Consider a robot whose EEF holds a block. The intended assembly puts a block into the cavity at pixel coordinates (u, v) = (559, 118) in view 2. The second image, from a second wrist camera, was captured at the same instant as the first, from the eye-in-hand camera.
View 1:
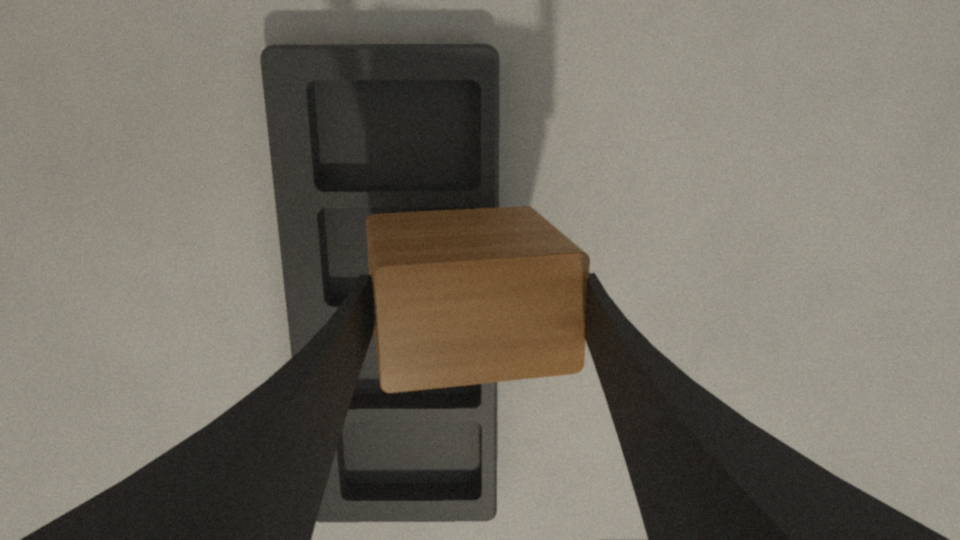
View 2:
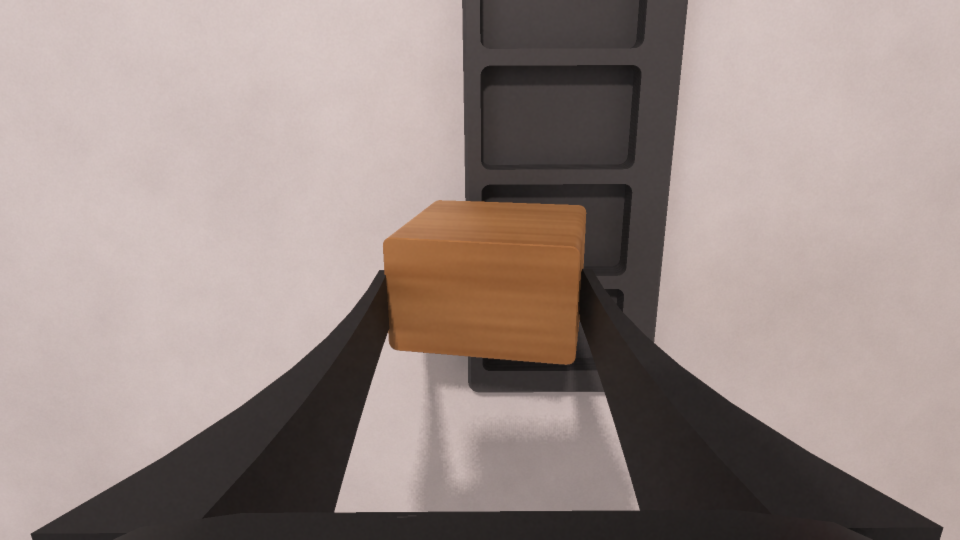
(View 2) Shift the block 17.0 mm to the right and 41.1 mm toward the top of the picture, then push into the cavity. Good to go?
Not yet. Swing the block's tail end 11 degrees to the right, pivoting on its leading end. Then make that move, and guide it straight in.
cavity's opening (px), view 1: [405, 365]
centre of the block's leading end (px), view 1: [453, 261]
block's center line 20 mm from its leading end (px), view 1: [464, 283]
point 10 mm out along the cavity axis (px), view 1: [402, 379]
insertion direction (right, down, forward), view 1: [0.00, -0.32, 0.95]
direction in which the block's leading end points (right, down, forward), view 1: [-0.20, -0.32, 0.93]
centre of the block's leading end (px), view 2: [507, 249]
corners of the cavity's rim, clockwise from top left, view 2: [480, 65], [642, 64], [634, 169], [481, 169]
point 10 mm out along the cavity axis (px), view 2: [563, 121]
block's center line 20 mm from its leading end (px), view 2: [496, 268]
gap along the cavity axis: 12.3 mm
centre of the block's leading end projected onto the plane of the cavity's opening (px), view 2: [506, 239]
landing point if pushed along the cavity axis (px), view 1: [454, 249]
